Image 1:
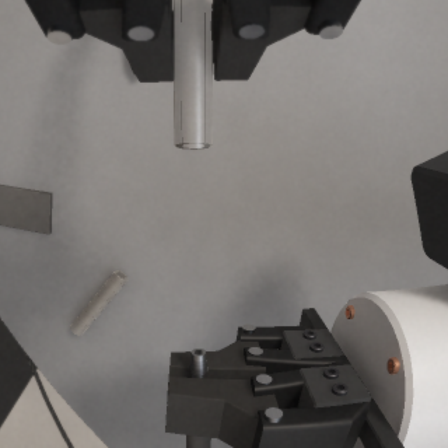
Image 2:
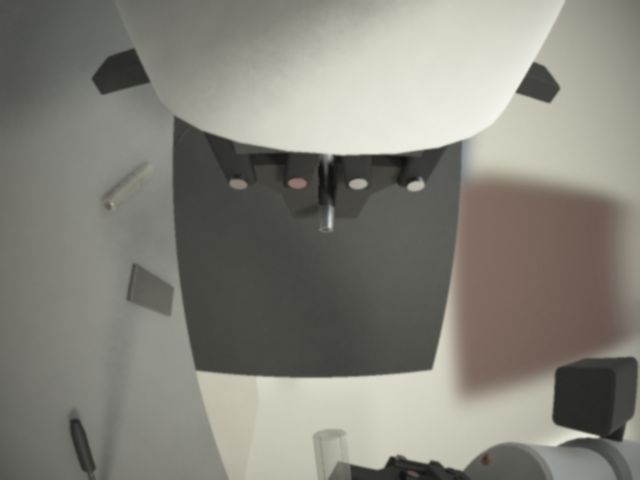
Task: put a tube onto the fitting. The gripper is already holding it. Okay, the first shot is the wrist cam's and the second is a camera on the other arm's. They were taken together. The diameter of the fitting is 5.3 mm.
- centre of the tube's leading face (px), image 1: [193, 145]
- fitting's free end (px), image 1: [198, 352]
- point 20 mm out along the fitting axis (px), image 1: [198, 292]
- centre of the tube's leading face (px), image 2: [329, 434]
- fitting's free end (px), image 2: [325, 229]
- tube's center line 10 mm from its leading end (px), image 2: [332, 463]
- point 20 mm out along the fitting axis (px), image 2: [326, 297]
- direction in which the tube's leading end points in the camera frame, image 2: [-0.10, -0.95, 0.30]
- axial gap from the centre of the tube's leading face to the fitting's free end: 59.9 mm
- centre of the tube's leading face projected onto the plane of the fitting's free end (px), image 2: [329, 230]
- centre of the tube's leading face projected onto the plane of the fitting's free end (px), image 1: [195, 354]
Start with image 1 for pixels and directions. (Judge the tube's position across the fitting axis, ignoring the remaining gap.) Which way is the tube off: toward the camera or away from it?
Toward the camera, 1.2 mm.
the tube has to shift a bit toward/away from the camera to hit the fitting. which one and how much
away, 1.2 mm
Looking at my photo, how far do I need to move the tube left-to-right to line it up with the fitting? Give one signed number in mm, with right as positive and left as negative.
+0.9 mm
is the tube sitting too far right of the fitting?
no
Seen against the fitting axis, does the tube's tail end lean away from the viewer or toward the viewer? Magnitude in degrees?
6° toward
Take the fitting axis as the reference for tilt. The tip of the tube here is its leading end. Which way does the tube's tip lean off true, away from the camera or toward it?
Away
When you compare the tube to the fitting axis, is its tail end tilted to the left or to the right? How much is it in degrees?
1° right
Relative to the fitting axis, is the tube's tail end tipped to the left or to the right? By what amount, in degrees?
1° right
